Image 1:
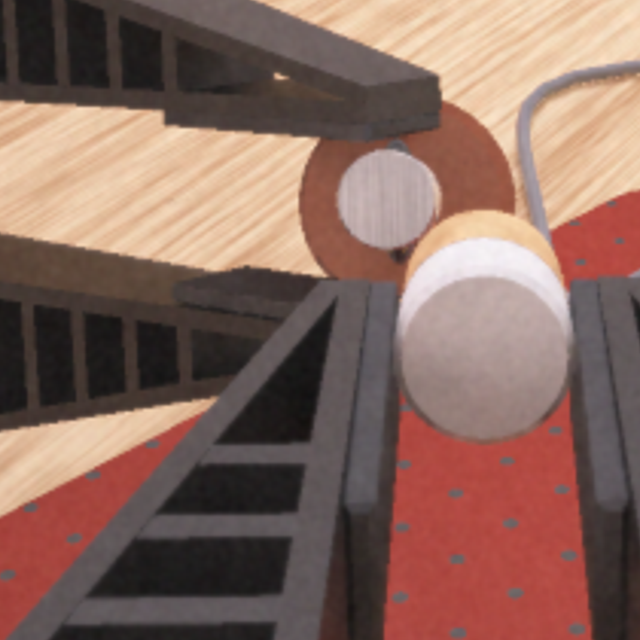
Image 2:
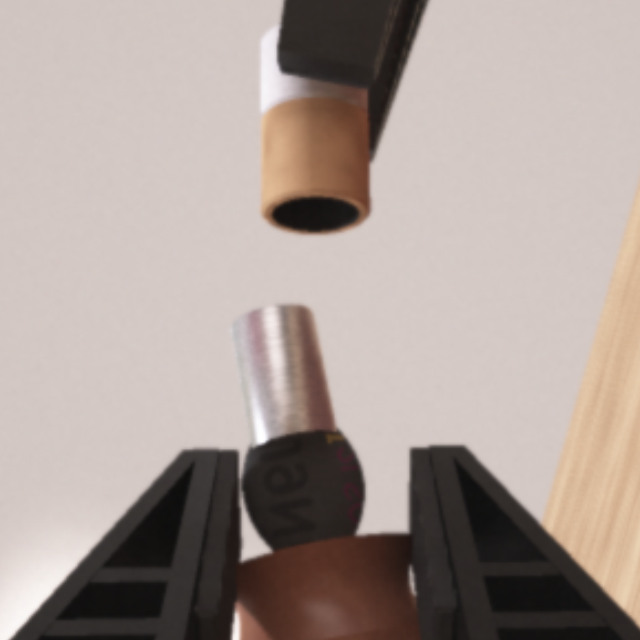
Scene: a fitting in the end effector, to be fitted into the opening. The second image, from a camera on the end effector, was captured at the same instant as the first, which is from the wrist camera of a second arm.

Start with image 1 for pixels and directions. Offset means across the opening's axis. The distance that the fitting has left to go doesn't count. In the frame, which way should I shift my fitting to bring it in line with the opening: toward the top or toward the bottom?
bottom
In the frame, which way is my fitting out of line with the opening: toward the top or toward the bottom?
top
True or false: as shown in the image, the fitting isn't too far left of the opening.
False
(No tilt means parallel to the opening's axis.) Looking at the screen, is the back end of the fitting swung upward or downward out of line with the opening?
downward
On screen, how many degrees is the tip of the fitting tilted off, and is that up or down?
10°, up
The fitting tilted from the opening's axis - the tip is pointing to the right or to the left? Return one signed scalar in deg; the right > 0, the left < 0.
-1
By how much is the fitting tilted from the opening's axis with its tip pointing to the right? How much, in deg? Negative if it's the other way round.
-1
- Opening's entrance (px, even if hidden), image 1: [483, 286]
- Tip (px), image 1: [386, 200]
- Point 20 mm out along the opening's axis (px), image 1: [483, 242]
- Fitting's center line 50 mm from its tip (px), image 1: [413, 203]
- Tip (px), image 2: [271, 319]
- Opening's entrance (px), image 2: [315, 214]
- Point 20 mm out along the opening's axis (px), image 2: [317, 372]
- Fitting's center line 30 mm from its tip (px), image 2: [322, 586]
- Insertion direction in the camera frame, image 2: [-0.02, -0.95, 0.32]
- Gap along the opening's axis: 16.5 mm
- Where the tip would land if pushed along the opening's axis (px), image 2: [271, 183]
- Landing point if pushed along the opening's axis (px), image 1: [376, 232]
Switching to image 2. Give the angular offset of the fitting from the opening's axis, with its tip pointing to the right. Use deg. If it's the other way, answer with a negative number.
-10
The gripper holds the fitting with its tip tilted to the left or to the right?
The tip is tilted to the left.
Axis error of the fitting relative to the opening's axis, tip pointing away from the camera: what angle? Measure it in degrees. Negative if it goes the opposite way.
0
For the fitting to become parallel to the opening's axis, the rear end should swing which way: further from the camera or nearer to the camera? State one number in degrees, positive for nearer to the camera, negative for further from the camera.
0
